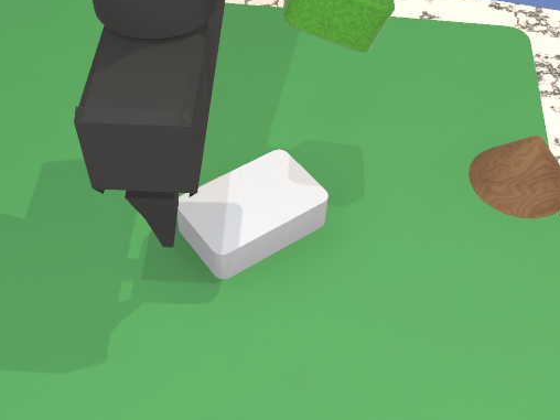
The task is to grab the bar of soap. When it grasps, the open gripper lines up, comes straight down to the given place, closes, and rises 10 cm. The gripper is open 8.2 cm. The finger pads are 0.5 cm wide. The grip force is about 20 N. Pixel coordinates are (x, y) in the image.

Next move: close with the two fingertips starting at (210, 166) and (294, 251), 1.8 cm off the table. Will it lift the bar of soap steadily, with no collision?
Yes
